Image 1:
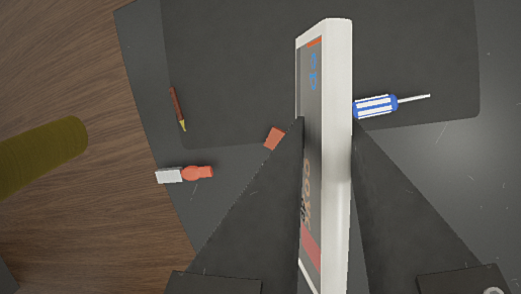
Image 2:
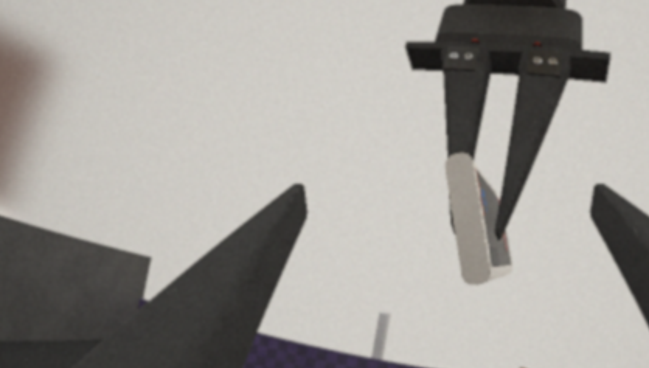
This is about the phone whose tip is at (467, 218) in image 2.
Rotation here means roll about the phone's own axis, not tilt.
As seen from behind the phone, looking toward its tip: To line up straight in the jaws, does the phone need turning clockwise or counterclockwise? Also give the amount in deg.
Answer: 17 degrees counterclockwise
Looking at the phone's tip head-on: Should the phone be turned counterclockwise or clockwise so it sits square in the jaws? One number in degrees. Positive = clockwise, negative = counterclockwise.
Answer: 17
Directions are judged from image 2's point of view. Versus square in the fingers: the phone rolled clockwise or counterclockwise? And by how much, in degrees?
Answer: 17 degrees counterclockwise
